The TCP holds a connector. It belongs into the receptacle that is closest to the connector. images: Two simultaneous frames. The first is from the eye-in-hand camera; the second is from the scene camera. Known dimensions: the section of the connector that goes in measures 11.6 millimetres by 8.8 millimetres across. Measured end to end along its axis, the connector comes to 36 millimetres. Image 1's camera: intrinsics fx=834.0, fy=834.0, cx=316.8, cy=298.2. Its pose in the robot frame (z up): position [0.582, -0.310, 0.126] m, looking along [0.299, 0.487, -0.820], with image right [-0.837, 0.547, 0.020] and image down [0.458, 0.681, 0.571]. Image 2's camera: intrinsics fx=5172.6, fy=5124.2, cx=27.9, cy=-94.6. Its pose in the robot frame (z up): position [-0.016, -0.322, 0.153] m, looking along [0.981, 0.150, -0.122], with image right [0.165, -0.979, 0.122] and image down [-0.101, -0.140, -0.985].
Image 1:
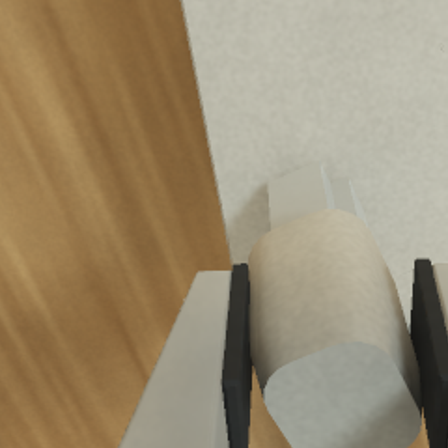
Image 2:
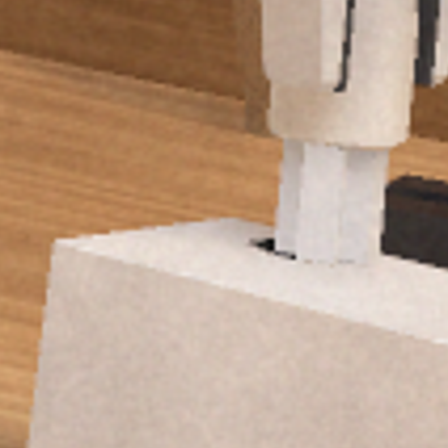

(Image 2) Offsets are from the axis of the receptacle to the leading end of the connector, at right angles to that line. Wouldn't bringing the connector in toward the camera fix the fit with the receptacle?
No
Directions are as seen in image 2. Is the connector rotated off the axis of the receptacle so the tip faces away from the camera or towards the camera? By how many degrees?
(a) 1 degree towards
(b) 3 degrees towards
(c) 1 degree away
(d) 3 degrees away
d
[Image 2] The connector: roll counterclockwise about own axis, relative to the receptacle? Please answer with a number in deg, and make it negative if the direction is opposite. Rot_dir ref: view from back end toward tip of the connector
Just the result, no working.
18
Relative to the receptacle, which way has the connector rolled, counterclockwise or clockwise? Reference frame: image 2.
counterclockwise
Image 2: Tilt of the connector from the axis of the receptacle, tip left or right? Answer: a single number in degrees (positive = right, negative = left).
2
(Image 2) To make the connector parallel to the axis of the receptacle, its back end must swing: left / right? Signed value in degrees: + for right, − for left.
2
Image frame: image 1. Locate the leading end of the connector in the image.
(313, 209)
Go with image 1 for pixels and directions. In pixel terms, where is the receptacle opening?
(306, 240)
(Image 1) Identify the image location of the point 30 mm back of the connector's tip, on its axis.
(338, 369)
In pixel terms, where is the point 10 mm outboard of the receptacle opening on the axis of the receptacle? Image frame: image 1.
(307, 285)
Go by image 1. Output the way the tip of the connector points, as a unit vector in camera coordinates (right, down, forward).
[-0.08, -0.57, 0.82]
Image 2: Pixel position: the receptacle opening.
(300, 250)
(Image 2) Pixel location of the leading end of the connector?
(326, 254)
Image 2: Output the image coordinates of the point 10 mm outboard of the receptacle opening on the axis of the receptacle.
(311, 172)
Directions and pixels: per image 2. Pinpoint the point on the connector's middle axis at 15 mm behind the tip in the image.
(337, 135)
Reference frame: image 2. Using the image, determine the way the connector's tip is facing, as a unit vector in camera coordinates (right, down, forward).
[-0.08, 0.98, 0.16]
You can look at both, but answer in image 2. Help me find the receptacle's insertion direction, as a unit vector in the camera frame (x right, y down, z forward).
[-0.12, 0.98, 0.12]
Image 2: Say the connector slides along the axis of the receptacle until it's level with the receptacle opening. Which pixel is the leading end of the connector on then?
(325, 259)
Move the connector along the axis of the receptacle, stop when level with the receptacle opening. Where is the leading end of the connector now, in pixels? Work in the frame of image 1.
(313, 207)
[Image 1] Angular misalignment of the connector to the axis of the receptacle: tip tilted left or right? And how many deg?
left, 3 degrees
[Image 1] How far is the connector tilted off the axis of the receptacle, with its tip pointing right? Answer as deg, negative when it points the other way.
-3
